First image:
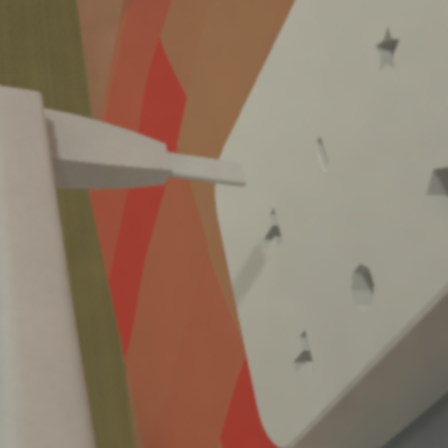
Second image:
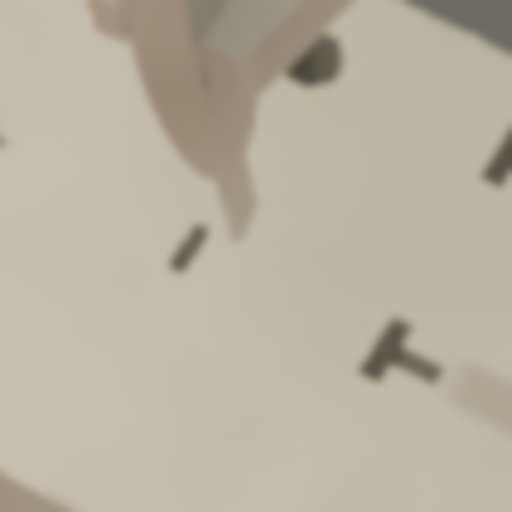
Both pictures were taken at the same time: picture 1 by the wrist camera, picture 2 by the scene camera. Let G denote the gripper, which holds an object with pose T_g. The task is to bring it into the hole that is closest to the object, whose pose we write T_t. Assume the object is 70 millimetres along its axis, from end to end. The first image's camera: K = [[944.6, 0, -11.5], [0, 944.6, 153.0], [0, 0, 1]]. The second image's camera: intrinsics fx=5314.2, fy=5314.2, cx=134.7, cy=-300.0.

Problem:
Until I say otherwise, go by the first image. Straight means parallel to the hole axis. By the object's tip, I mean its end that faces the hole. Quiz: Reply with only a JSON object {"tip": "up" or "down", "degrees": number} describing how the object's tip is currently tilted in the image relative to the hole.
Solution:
{"tip": "down", "degrees": 6}

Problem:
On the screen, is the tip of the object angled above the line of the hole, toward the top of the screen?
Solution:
No

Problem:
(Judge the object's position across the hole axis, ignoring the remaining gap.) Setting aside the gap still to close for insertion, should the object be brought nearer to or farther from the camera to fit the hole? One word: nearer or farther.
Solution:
nearer

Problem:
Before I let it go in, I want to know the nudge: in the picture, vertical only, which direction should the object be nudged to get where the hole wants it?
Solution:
Up

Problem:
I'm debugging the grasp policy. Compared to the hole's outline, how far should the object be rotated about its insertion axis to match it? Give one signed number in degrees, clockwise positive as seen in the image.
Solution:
10°

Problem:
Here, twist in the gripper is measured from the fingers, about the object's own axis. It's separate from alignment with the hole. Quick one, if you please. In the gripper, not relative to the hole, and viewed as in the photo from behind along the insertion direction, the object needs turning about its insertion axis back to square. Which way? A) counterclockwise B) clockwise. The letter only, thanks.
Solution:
B

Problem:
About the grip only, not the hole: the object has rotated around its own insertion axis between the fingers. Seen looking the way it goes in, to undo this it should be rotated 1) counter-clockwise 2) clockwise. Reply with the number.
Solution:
2

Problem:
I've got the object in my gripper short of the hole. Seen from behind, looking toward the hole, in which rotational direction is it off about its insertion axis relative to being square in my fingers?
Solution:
Counter-clockwise

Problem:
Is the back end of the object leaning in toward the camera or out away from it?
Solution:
toward

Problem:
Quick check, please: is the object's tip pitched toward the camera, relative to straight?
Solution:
No

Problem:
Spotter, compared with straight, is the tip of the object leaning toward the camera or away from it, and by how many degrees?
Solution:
Away from the camera, 4°
